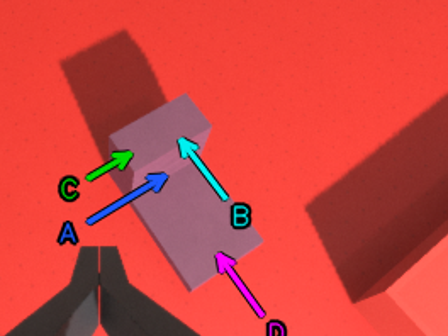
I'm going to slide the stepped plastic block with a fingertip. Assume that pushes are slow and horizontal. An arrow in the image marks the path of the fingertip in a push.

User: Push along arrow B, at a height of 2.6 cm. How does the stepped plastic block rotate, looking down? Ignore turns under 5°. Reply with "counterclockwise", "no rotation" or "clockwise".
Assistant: counterclockwise
